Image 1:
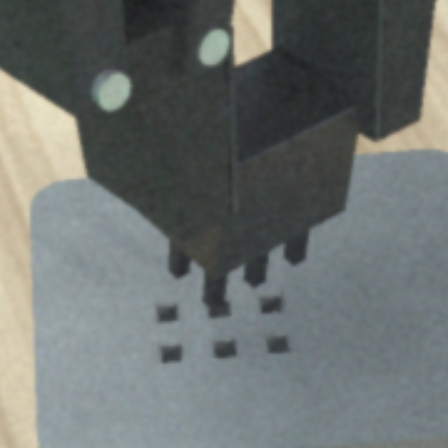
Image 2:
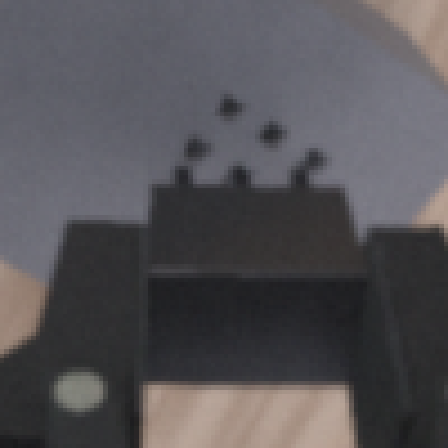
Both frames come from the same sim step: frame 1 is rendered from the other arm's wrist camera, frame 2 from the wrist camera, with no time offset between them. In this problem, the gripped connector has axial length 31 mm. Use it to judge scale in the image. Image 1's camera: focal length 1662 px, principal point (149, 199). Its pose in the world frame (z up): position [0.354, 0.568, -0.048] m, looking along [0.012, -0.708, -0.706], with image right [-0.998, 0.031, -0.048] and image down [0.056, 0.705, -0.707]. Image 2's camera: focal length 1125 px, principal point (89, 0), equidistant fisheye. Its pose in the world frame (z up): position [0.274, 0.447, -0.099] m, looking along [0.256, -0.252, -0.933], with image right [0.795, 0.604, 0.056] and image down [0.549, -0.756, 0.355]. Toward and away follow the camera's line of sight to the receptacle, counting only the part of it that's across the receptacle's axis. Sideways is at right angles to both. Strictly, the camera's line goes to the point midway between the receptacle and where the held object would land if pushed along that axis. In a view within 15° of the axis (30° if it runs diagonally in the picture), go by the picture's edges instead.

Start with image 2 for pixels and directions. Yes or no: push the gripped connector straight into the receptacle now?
No. Swing the gripped connector's tail end 5.6 degrees to the right and 3.1 degrees away from the viewer, pivoting on its tip. Turn it 34.3 degrees clockwise, as seen from its tail end. Shift the gripped connector 4.4 mm to the right. Then guide it straight in.
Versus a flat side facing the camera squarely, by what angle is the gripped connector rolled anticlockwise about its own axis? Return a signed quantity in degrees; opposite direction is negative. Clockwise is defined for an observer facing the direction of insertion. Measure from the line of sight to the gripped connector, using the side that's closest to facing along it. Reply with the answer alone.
-10.0
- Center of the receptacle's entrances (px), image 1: (222, 327)
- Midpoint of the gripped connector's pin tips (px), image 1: (236, 265)
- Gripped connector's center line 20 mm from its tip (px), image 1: (248, 164)
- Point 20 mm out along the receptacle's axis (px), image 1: (219, 236)
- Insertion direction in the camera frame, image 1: [0.05, 0.71, 0.71]
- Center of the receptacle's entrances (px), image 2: (255, 157)
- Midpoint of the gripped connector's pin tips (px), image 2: (238, 200)
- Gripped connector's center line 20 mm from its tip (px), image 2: (248, 280)
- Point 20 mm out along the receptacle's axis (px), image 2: (283, 230)
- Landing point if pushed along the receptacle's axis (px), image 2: (226, 166)
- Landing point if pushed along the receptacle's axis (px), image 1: (237, 308)
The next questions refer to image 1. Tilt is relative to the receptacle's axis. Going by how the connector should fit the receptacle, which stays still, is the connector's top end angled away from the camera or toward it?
The top end is angled 3.4 degrees away from the camera.
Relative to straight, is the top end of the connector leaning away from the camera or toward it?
It leans 3.4 degrees away from the camera.
